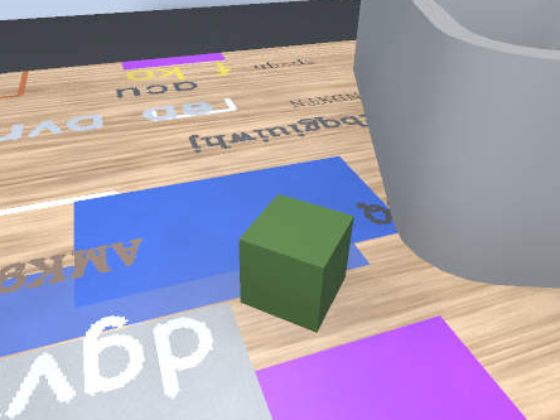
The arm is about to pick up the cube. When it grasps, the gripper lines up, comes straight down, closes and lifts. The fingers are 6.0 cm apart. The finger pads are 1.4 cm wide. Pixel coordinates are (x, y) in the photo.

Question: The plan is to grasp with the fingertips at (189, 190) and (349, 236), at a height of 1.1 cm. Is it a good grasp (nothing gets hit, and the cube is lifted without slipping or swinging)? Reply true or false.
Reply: false
